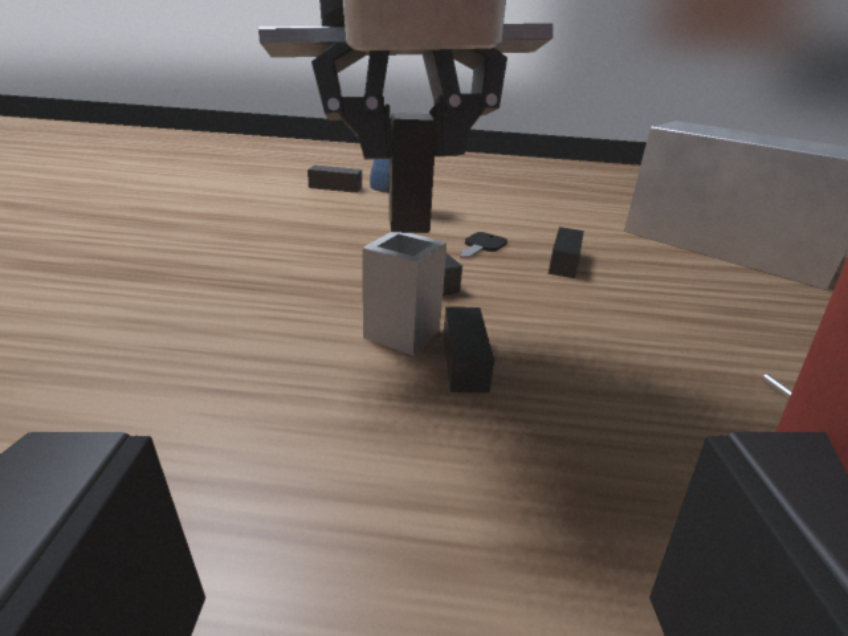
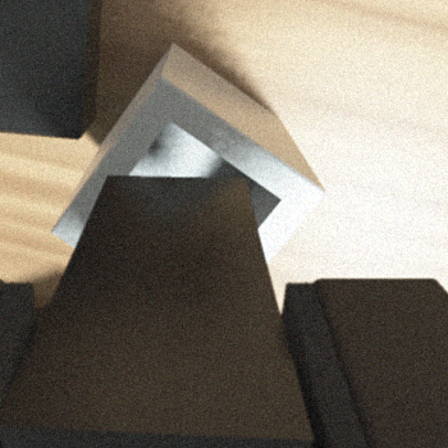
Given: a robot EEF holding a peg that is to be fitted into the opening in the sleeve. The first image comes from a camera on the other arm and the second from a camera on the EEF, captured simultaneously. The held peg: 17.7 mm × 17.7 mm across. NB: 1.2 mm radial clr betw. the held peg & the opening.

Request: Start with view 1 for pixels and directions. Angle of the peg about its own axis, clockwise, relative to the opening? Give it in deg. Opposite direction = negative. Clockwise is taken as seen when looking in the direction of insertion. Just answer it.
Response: -34.9
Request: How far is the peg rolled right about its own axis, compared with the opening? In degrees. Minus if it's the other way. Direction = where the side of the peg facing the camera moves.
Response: 34.9
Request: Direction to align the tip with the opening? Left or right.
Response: Left
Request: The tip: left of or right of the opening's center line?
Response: Right
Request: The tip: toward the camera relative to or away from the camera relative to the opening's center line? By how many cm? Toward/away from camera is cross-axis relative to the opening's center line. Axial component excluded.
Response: Away, 0.02 cm
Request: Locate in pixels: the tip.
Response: (408, 226)
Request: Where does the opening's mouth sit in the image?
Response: (405, 244)
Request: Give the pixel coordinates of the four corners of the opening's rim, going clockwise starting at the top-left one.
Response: (376, 246), (398, 233), (434, 242), (413, 256)
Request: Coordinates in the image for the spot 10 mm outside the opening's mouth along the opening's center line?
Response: (406, 224)
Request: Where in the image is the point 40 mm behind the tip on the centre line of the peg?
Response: (412, 137)
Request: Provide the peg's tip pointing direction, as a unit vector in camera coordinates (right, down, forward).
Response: [-0.05, 0.86, 0.50]
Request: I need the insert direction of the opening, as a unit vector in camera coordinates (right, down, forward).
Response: [-0.05, 0.86, 0.50]
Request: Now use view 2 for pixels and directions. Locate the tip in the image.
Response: (175, 237)
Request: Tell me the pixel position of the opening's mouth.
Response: (185, 213)
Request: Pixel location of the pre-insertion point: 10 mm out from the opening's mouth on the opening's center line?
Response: (184, 241)
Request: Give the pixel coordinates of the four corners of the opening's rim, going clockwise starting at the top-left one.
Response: (168, 120), (282, 199), (200, 300), (91, 227)
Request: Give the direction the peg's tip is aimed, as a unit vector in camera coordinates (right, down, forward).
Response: [0.06, -0.25, 0.97]
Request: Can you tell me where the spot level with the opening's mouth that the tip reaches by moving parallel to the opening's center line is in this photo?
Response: (177, 213)
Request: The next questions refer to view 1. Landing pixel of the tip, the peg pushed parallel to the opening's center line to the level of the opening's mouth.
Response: (408, 244)
